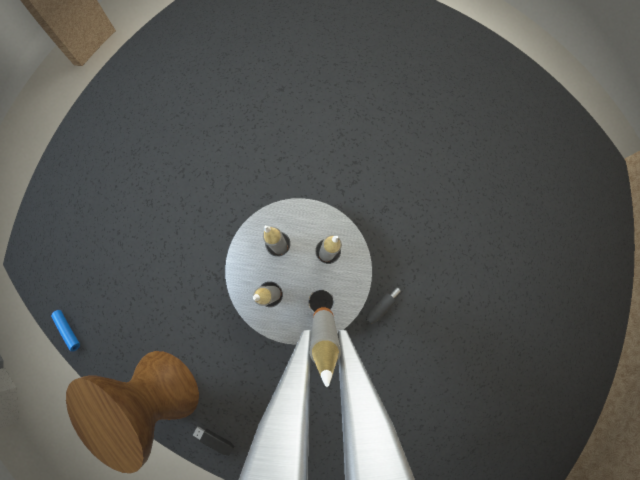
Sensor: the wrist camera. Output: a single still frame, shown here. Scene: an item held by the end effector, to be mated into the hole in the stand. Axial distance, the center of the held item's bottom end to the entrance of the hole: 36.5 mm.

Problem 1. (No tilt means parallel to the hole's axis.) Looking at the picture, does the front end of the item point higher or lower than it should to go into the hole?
higher
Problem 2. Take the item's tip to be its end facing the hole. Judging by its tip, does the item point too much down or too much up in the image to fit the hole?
up
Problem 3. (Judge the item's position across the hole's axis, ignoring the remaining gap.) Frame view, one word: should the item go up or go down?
up
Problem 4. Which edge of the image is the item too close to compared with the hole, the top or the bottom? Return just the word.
bottom
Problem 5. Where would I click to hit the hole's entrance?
[321, 302]
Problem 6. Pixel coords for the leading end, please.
[323, 316]
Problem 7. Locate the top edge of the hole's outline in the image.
[321, 289]
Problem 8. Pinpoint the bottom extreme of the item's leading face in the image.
[323, 324]
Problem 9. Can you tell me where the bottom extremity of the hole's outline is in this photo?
[321, 314]
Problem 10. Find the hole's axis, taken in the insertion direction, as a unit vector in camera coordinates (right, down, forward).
[-0.05, 0.17, 0.98]
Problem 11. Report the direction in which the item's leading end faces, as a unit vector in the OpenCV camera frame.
[0.00, 0.04, 1.00]
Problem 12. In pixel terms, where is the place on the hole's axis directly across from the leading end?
[324, 305]
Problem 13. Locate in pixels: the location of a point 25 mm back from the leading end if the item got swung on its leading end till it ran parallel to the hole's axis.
[326, 322]
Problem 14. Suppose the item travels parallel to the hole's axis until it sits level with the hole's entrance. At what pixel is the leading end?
[320, 311]
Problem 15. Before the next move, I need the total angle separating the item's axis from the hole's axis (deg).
8
